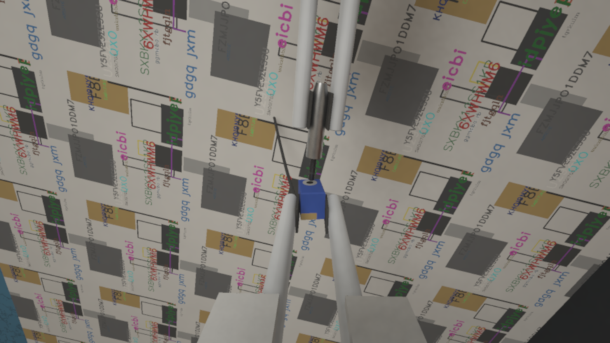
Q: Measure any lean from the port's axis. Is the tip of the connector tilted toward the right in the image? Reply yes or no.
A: no
